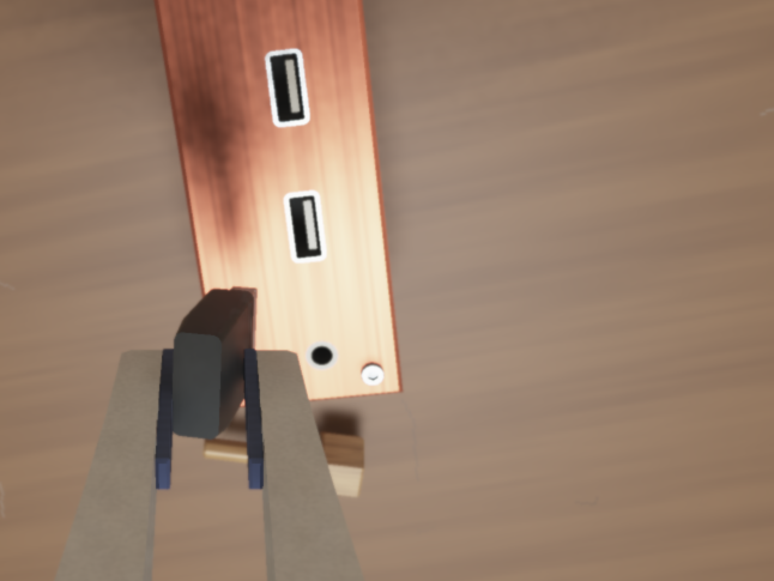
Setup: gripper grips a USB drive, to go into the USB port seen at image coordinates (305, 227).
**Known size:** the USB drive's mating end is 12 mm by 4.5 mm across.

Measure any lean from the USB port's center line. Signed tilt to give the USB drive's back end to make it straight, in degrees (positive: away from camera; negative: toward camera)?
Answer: +12°
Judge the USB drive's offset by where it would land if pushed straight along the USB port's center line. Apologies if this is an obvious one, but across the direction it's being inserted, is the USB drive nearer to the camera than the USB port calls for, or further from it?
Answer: further
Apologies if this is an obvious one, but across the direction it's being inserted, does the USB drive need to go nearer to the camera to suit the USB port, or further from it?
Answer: nearer
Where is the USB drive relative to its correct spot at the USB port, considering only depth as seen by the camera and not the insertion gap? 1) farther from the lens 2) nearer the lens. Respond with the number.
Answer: 1
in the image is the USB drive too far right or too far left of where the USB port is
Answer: too far left
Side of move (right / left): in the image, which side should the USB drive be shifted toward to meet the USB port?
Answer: Right
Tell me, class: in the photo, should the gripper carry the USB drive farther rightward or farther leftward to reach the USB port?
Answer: It should carry it farther rightward.
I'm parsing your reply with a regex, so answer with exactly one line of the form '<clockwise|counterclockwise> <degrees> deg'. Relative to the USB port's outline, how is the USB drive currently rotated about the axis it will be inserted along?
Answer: clockwise 8 deg
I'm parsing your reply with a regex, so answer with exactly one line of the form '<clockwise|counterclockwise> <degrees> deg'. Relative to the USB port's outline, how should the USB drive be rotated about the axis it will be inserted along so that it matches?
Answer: counterclockwise 8 deg
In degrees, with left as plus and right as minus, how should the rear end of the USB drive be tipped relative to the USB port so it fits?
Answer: -9°
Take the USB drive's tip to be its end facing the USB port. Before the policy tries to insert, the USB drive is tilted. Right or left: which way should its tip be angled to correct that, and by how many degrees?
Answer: Left, 9 degrees
